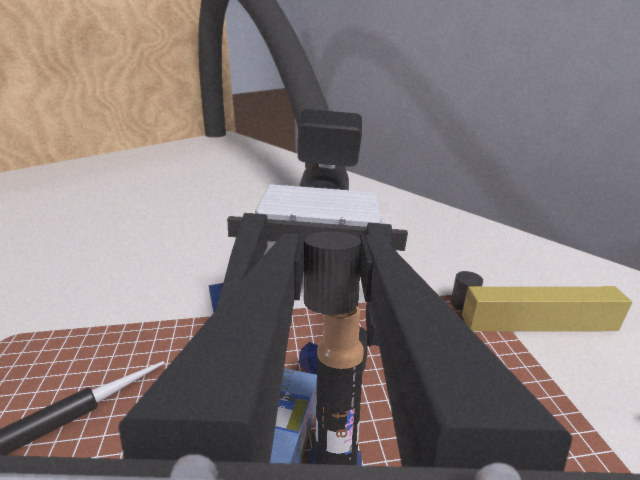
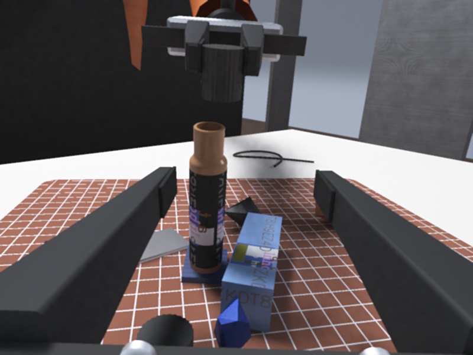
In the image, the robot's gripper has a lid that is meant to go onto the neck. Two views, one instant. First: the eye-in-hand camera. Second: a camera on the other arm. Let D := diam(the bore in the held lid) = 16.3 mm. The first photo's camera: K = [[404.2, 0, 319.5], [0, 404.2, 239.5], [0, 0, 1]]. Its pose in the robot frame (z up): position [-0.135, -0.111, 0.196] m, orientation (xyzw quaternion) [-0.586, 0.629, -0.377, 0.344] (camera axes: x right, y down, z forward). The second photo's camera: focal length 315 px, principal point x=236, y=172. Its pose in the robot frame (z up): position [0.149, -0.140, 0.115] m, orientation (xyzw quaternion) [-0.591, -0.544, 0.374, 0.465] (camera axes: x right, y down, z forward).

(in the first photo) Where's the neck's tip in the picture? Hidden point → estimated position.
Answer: x=342, y=309

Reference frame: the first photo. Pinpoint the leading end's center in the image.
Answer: x=331, y=301

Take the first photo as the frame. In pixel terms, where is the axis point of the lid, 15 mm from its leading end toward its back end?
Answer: x=332, y=264

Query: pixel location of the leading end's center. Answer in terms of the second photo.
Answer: x=221, y=97

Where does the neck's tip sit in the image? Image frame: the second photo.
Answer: x=209, y=126

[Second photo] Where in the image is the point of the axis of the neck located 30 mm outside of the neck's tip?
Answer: x=211, y=61

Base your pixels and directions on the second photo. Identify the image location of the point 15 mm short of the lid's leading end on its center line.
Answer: x=222, y=66

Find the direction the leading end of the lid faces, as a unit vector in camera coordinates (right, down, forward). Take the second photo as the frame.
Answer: [-0.07, 0.89, 0.46]

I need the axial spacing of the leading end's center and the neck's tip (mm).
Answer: 10.8

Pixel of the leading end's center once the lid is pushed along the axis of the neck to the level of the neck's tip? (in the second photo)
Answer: x=220, y=117

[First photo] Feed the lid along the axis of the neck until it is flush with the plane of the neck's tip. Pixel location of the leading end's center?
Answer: x=330, y=327

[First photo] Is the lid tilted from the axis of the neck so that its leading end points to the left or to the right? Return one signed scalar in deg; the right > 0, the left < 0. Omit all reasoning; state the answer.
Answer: 0

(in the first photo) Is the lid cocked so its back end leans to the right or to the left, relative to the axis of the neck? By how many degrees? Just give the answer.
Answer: 0°

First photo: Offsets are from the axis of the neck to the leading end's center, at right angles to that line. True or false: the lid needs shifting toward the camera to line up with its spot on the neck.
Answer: False

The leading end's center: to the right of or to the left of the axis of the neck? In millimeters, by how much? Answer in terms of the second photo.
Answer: 5.3 mm right
